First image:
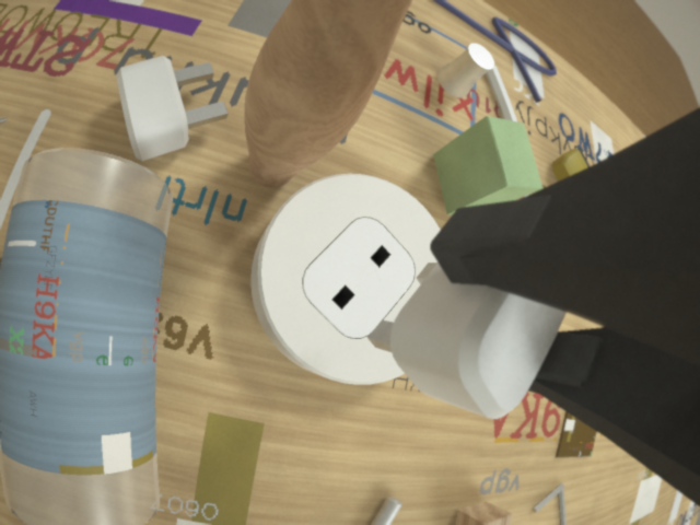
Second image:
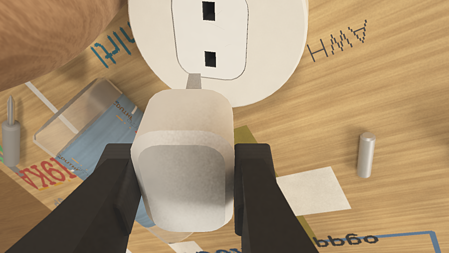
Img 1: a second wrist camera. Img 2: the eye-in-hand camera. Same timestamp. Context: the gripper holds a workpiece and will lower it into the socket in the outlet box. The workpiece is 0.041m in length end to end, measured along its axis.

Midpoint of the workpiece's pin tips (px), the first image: (402, 303)
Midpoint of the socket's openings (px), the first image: (362, 276)
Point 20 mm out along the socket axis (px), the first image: (387, 267)
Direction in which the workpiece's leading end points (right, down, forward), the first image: [-0.52, 0.00, 0.85]
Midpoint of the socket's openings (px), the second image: (209, 36)
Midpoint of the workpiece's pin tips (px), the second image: (197, 106)
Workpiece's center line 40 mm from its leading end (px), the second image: (186, 192)
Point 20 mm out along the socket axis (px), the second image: (195, 55)
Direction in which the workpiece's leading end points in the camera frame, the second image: [0.00, -0.62, 0.79]
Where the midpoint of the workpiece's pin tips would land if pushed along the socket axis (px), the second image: (221, 63)
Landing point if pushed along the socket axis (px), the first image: (351, 310)
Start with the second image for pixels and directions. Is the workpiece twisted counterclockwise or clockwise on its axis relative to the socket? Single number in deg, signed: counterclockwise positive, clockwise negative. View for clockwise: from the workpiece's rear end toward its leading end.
0.0
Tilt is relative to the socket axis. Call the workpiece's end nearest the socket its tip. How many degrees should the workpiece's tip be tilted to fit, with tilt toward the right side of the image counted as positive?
13.8°
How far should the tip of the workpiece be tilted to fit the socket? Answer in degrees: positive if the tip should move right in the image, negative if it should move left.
+13.8°
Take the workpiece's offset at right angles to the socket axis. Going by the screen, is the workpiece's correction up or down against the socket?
The correction is up on the screen.
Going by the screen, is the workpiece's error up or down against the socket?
The error is down on the screen.
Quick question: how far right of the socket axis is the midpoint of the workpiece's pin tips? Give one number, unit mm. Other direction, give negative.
+5.5
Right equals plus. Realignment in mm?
-5.5 mm
